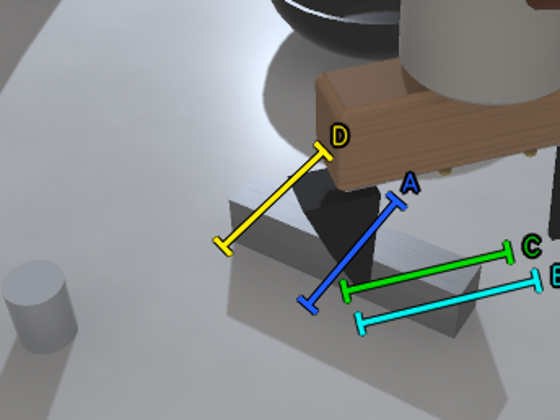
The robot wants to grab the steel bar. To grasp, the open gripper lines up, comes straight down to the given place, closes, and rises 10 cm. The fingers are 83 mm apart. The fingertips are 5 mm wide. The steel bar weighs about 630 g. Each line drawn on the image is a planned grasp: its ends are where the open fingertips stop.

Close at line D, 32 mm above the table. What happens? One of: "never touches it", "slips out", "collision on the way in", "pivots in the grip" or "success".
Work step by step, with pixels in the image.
Open fingertips: (222, 246) and (323, 151)
Way in: clear.
Between the pads: nothing. They close 3 mm short of it.
Answer: never touches it
